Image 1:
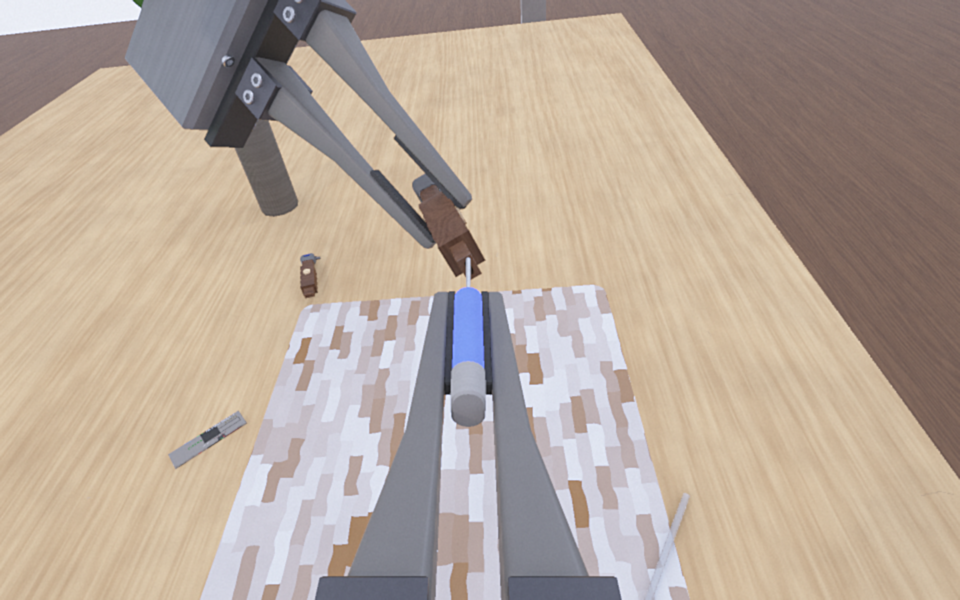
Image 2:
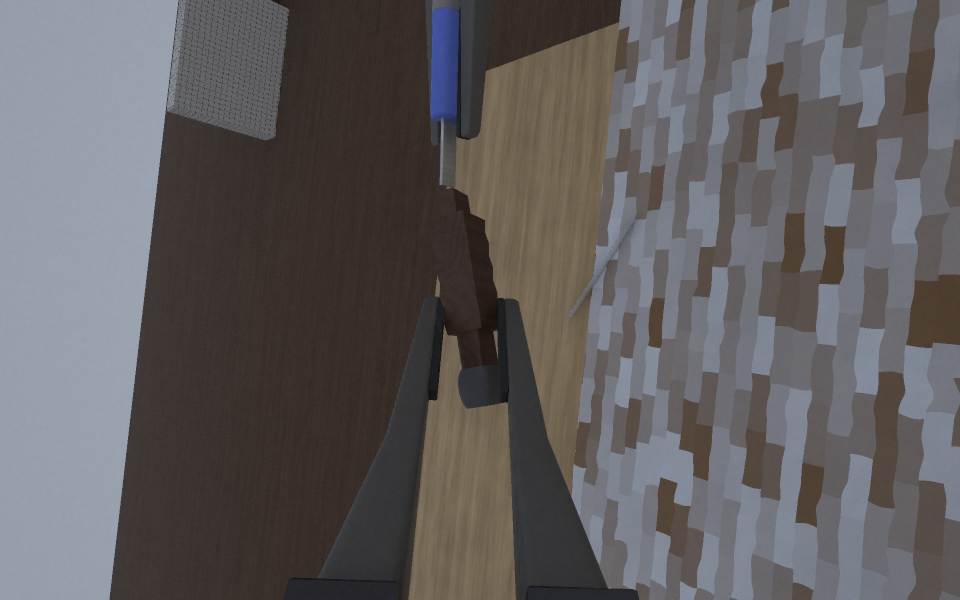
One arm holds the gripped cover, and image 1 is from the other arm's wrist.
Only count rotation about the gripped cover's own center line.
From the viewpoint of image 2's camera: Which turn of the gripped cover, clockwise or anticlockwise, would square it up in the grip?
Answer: clockwise

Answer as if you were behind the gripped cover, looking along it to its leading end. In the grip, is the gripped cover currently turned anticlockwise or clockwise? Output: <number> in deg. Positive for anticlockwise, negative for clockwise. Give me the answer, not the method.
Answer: +29

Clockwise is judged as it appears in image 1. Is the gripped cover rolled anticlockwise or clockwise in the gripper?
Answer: clockwise

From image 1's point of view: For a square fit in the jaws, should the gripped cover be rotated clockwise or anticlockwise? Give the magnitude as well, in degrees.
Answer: 29 degrees anticlockwise
